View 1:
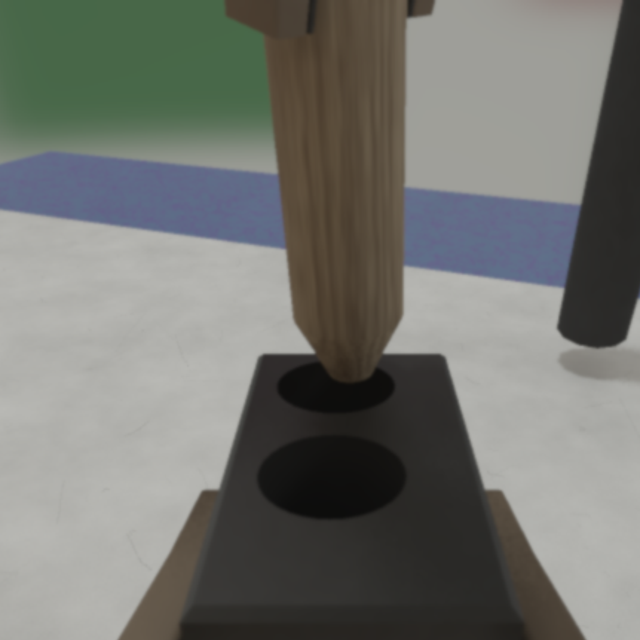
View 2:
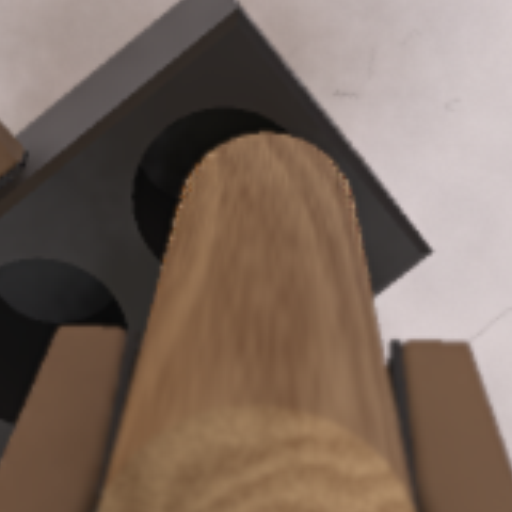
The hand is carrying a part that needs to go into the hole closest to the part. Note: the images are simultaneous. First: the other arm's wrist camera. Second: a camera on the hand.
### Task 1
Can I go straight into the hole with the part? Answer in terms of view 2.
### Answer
No. Swing the part's tail end 6° right, pivoting on its tip. Shift the part 6.2 mm left. Then slide it straight in.
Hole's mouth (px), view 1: (336, 384)
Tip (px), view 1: (350, 370)
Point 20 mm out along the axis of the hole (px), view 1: (334, 295)
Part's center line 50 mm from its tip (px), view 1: (339, 126)
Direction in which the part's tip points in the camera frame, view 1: [0.04, 0.79, 0.61]
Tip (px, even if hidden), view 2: (267, 192)
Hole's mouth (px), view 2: (223, 197)
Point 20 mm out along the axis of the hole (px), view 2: (233, 234)
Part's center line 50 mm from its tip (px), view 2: (264, 314)
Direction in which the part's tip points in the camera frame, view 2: [0.02, -0.28, 0.96]
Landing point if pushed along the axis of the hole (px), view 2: (267, 191)
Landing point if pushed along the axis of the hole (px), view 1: (350, 374)
